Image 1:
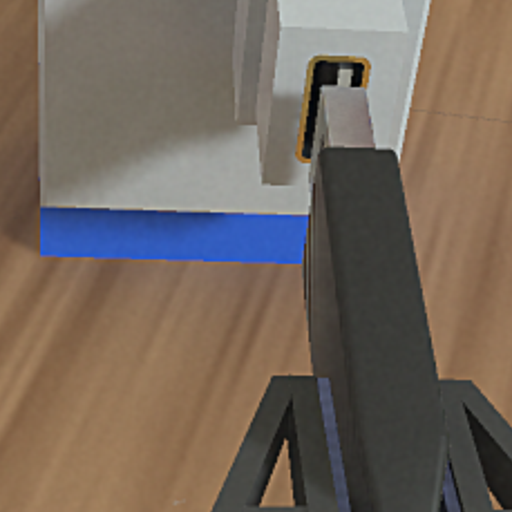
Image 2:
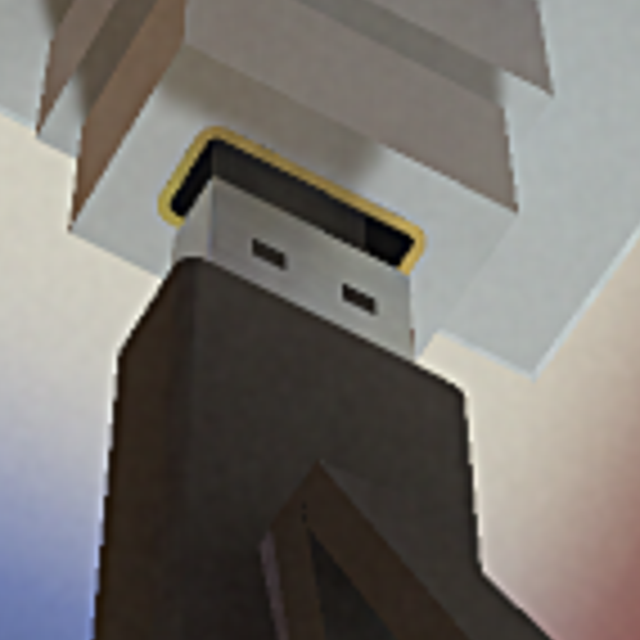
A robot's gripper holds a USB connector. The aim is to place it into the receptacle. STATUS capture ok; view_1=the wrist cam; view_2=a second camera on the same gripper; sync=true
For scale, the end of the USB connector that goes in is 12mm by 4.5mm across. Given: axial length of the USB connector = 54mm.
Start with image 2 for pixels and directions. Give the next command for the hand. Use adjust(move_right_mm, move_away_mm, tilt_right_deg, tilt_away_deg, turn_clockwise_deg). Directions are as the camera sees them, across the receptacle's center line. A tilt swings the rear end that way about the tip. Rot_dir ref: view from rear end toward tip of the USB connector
adjust(0.0, -0.1, 0, 0, 0)
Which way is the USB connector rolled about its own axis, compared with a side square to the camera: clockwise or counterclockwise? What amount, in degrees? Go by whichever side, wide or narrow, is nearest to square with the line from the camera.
30 degrees clockwise
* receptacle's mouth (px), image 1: [332, 111]
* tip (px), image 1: [336, 133]
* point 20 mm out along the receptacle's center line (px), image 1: [350, 240]
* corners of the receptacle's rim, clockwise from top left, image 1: [314, 60], [365, 62], [348, 159], [300, 158]
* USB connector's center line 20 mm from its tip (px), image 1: [355, 266]
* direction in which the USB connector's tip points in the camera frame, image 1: [-0.04, -0.69, 0.72]
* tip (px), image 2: [291, 257]
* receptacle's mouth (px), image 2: [291, 223]
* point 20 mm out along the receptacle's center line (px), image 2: [291, 417]
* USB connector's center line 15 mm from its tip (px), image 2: [291, 404]
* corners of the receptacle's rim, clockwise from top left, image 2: [211, 133], [418, 238], [369, 311], [164, 208]
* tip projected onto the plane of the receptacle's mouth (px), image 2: [291, 225]
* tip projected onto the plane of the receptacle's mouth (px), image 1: [333, 111]
